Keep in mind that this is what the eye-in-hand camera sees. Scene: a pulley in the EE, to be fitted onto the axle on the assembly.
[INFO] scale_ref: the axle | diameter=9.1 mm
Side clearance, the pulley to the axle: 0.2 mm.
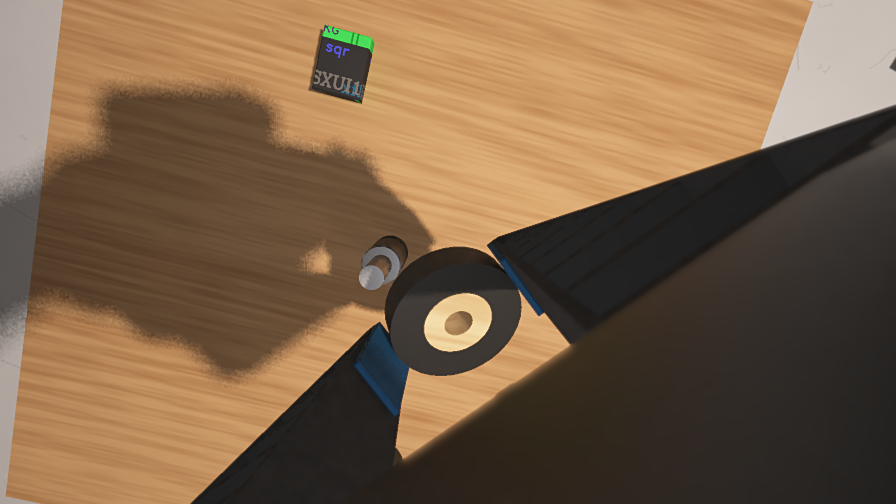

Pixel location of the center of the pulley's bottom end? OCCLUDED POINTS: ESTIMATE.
(447, 302)
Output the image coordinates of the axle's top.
(371, 277)
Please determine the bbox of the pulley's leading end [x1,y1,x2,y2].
[384, 245, 506, 352]
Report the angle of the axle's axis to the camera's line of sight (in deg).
15°
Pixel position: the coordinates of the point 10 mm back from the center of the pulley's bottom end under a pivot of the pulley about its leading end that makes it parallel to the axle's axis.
(448, 311)
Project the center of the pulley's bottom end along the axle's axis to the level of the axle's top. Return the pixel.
(447, 294)
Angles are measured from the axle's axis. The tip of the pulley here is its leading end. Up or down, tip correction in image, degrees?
Down 19°
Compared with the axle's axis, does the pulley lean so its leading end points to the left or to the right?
left
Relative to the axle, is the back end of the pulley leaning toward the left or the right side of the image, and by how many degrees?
Toward the right side, 16 degrees
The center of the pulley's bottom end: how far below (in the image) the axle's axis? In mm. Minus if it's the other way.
6.4
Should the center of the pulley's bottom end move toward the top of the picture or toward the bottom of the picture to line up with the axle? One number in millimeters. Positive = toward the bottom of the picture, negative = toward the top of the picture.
-6.4
